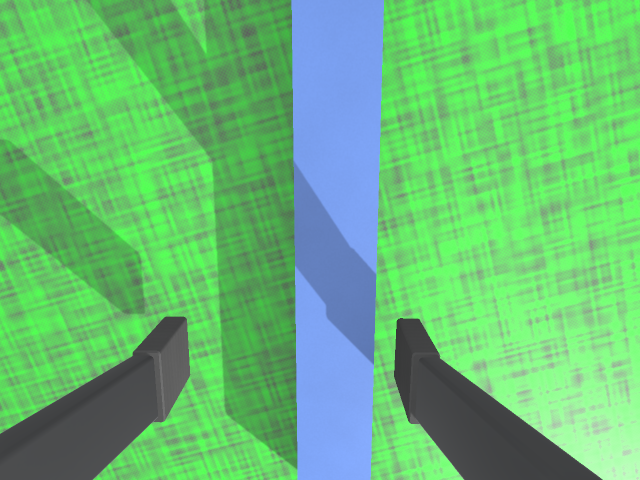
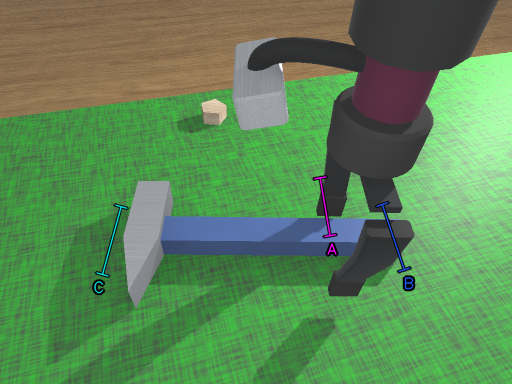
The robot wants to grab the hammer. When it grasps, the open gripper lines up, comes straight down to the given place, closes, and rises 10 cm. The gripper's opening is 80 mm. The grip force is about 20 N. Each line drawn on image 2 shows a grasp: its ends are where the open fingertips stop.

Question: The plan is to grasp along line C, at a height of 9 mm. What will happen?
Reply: The fingers miss it, and close on air.
